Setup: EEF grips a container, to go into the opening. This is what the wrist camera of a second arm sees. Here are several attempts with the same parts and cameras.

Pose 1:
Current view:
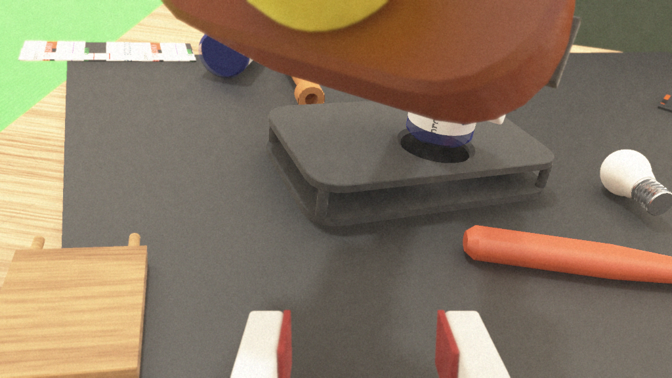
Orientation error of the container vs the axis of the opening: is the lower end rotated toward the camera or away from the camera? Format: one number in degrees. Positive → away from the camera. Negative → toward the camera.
0

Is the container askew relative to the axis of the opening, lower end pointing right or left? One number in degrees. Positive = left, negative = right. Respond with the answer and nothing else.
0
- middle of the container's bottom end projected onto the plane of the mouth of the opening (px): (436, 143)
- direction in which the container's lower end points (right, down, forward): [-0.12, 0.85, 0.52]

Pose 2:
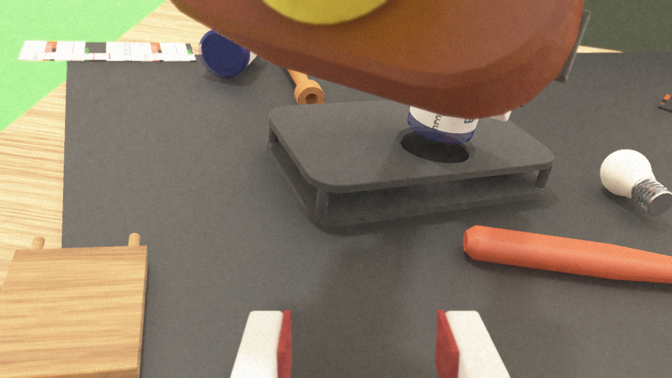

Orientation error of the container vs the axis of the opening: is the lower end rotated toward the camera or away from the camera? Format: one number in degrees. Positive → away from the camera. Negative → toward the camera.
1

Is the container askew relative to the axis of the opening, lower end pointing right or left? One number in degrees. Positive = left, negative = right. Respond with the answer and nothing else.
4
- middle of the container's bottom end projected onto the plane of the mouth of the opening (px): (435, 144)
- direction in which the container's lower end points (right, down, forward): [-0.18, 0.82, 0.54]
